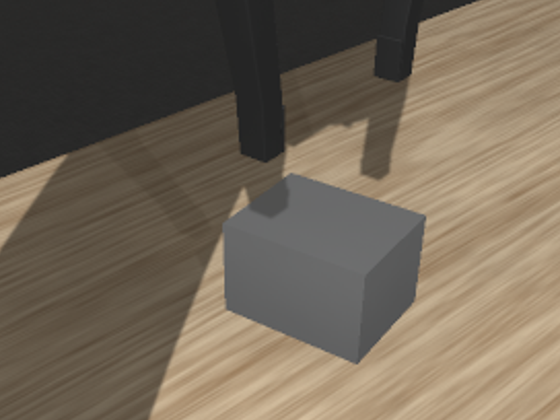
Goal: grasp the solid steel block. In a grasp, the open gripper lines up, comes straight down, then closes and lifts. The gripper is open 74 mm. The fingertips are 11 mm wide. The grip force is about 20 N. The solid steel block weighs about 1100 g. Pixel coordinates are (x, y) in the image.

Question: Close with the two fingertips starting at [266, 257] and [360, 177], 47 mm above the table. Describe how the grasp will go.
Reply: The fingers miss it, and close on air.
